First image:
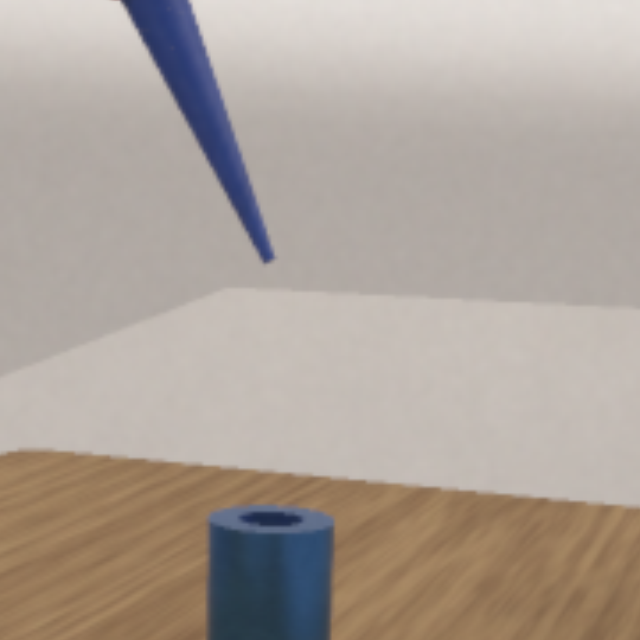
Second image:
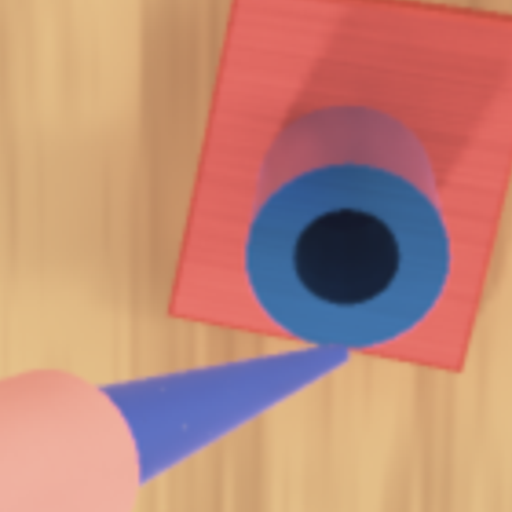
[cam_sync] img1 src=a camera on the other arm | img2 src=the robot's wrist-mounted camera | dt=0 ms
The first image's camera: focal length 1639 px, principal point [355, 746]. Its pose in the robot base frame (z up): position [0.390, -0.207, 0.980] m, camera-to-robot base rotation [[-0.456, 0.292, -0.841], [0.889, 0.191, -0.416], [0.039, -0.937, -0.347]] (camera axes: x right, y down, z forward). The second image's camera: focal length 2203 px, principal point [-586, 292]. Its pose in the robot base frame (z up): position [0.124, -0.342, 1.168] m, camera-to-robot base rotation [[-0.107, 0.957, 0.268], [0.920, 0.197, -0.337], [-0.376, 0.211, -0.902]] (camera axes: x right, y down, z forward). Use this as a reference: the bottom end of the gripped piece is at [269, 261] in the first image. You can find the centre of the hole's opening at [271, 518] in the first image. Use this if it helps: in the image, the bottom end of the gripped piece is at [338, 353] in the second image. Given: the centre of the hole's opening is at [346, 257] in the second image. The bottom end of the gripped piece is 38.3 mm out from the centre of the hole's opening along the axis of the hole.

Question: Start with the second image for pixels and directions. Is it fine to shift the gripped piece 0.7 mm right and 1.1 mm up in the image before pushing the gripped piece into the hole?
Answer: Not yet. Swing the gripped piece's back end 27 degrees right, pivoting on its tip. Then make that move, and guide it straight in.
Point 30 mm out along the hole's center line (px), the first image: [275, 319]
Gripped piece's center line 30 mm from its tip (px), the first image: [183, 62]
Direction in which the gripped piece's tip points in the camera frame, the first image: [0.40, 0.90, 0.18]
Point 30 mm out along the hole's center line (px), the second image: [347, 321]
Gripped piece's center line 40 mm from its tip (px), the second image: [80, 450]
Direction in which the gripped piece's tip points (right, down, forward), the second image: [0.76, -0.17, 0.63]
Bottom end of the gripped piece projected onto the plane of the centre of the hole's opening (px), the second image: [337, 266]
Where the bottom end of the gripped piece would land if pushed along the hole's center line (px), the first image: [264, 519]
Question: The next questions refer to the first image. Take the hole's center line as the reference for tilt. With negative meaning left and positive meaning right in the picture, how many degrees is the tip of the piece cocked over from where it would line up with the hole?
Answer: 26°
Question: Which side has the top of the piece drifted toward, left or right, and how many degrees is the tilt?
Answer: Left, 26°
